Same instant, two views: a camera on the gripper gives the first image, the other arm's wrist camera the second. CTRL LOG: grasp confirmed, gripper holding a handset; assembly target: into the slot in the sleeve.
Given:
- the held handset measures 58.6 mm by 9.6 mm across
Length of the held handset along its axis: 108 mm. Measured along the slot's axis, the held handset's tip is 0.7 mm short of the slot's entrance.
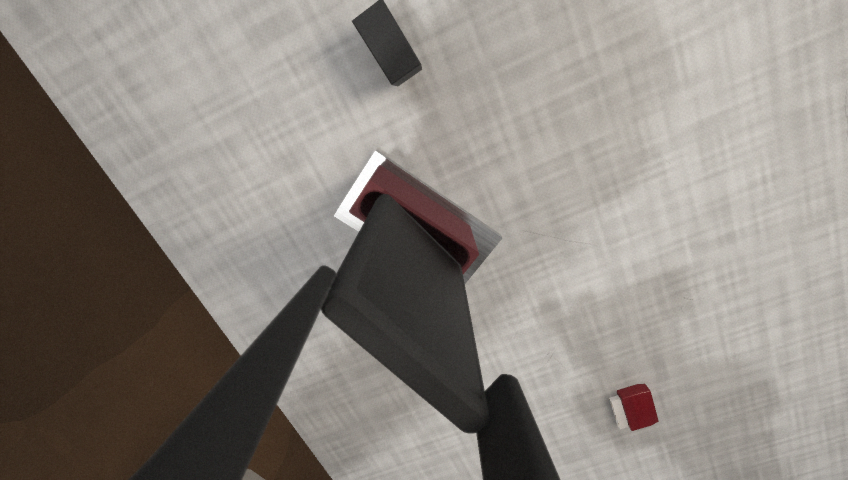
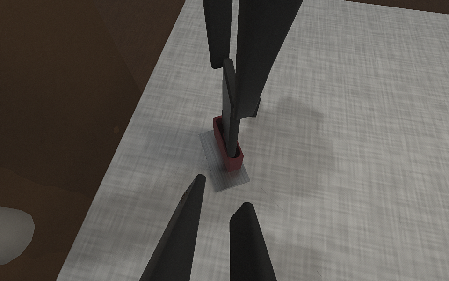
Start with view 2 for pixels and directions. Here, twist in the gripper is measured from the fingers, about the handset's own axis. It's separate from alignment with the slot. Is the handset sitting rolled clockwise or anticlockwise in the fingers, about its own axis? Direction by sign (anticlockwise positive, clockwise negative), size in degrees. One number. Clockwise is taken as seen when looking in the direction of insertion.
-11
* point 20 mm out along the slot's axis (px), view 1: [414, 247]

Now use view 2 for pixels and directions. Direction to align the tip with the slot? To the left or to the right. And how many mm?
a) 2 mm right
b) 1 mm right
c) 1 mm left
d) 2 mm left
c
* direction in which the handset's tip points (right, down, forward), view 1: [0.01, -0.33, 0.94]
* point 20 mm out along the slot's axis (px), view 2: [228, 129]
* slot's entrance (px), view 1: [415, 233]
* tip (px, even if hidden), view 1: [419, 236]
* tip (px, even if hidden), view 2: [228, 137]
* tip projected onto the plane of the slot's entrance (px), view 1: [419, 235]

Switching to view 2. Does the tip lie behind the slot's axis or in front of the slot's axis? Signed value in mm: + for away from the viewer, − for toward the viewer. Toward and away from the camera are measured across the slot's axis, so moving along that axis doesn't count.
-2

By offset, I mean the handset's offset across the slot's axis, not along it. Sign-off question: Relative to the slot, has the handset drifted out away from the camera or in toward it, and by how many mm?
In toward the camera, 2 mm

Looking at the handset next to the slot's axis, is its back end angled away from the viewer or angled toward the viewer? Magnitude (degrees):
away, 1 degree

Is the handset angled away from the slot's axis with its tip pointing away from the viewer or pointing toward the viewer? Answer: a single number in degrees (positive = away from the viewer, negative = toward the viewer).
-1
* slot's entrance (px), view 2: [227, 136]
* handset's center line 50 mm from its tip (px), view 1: [416, 276]

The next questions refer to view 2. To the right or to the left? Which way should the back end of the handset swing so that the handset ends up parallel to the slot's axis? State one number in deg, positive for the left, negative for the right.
0

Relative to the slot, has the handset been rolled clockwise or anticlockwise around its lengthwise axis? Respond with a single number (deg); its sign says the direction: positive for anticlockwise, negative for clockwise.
-11
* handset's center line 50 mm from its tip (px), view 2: [229, 116]
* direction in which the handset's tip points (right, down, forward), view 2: [-0.02, 0.45, 0.89]
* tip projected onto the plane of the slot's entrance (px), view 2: [228, 138]
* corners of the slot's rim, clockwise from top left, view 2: [214, 119], [225, 116], [241, 155], [230, 159]
